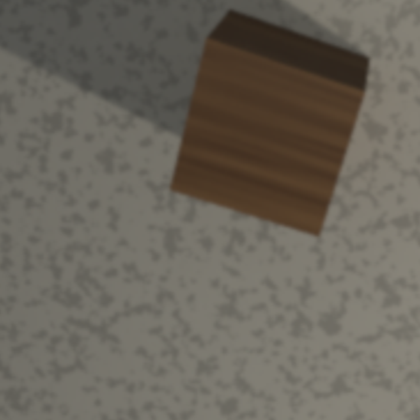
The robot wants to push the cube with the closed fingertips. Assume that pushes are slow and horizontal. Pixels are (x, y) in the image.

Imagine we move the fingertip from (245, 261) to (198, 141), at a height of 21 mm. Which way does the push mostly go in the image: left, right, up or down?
up

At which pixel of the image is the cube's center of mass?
(274, 121)

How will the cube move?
It slides, and turns clockwise by about 20° (seen from above).
